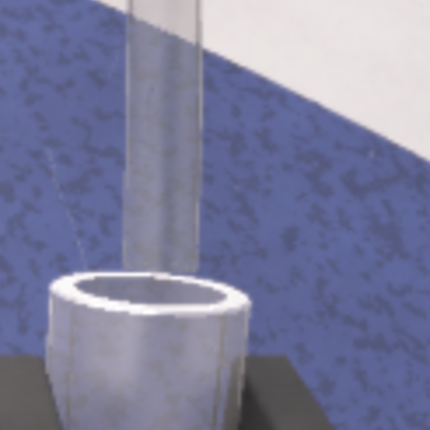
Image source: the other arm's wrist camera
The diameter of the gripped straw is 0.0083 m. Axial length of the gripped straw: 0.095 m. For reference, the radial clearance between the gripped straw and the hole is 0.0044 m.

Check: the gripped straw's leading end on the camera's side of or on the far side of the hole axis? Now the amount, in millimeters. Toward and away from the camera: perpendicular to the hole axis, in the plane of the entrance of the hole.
0 mm
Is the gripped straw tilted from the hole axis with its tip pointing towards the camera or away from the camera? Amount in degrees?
2.4 degrees towards
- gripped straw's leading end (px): (159, 267)
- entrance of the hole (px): (150, 290)
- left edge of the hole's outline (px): (73, 284)
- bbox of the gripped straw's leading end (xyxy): [122, 263, 197, 273]
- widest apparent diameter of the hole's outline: 154 px
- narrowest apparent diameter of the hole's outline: 29 px
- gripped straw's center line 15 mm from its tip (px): (163, 131)
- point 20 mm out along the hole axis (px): (160, 108)
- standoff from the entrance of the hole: 3 mm
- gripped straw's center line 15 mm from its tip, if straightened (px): (167, 131)
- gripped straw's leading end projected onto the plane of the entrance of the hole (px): (158, 291)
